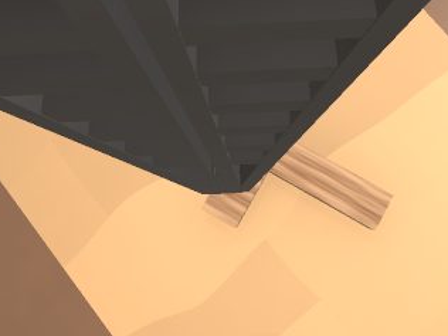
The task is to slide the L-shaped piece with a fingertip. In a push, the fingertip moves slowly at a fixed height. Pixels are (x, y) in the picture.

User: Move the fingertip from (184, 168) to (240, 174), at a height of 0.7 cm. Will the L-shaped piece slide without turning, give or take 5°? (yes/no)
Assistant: yes
